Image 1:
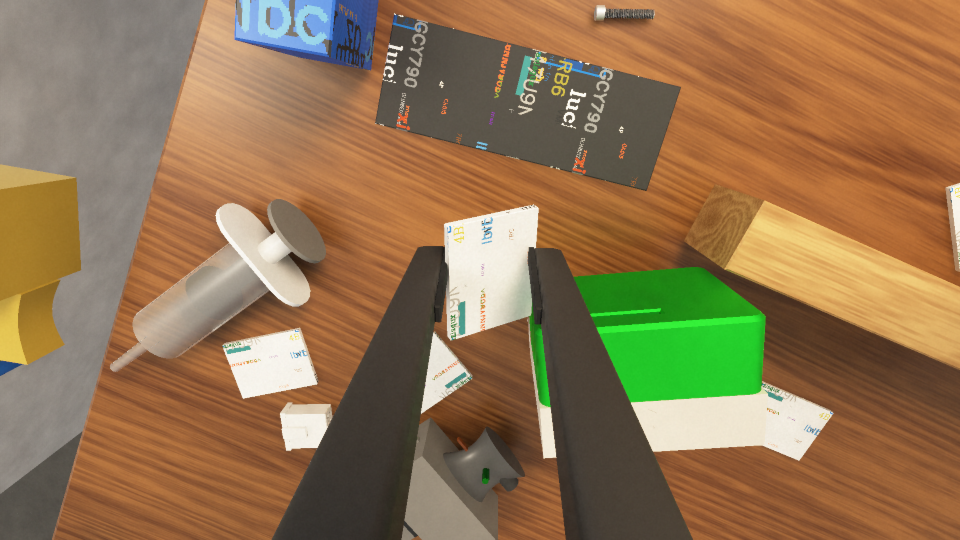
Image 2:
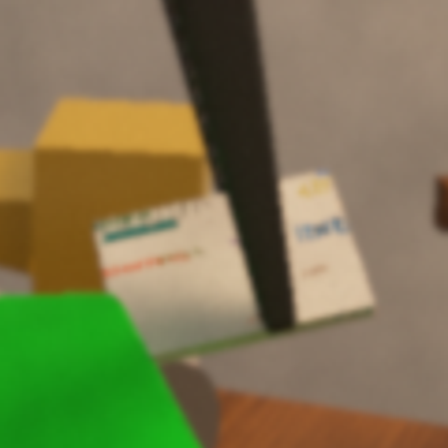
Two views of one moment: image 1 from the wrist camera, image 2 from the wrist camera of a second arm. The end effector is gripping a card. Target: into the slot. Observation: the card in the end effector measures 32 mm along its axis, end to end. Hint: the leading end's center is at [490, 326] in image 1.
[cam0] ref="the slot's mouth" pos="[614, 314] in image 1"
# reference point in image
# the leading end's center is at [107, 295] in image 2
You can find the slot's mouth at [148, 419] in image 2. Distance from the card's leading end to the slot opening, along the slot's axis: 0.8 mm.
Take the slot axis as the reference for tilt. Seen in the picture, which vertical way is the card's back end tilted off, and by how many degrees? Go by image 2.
Up, 11°

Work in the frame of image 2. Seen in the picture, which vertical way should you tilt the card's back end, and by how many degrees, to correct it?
Down, 11°

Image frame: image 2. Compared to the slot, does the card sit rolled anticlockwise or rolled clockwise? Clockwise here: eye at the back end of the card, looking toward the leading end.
Anticlockwise

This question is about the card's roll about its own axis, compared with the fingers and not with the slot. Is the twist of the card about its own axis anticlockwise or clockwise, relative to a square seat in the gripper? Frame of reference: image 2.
Anticlockwise

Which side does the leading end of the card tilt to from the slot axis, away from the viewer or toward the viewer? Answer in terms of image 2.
Away

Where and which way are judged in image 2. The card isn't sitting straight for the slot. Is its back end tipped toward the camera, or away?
Toward

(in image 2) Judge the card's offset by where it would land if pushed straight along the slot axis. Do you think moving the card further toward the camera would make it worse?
No
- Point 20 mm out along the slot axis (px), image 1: [612, 241]
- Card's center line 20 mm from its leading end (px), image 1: [491, 259]
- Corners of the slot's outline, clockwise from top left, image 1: [568, 316], [659, 309], [662, 312], [569, 319]
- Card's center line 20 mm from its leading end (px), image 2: [259, 261]
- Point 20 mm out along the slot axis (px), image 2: [321, 412]
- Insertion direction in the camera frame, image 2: [-0.99, 0.01, -0.15]
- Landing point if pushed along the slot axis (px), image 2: [101, 295]
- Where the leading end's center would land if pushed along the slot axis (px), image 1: [490, 328]

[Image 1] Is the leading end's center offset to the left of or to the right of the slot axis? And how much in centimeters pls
3.28 cm left
